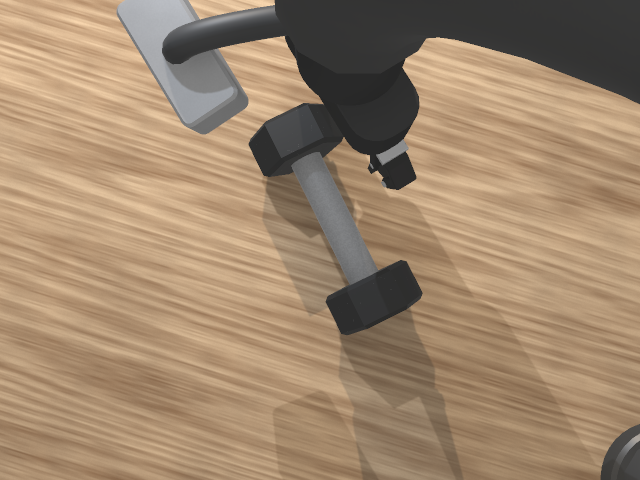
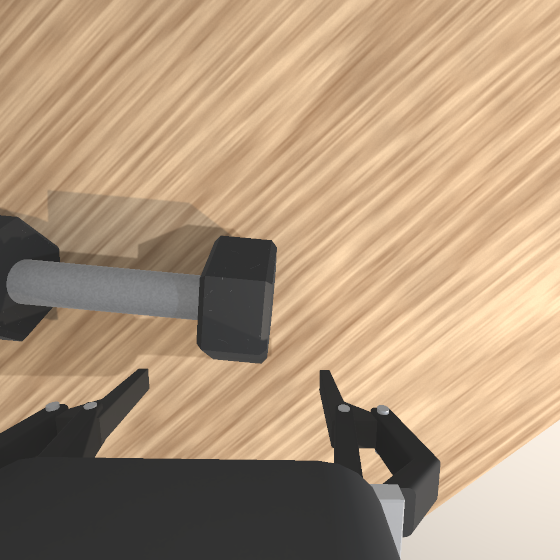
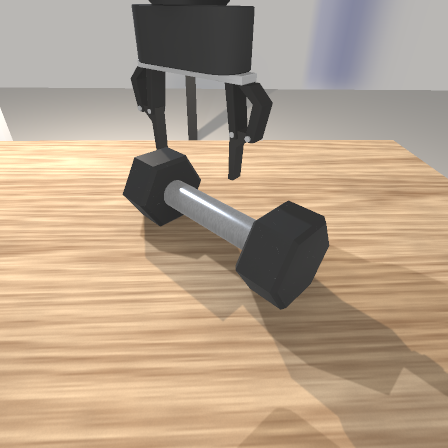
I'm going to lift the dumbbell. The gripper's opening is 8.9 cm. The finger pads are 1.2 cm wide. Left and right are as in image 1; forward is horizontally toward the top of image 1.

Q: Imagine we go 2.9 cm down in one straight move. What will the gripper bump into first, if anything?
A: Nothing
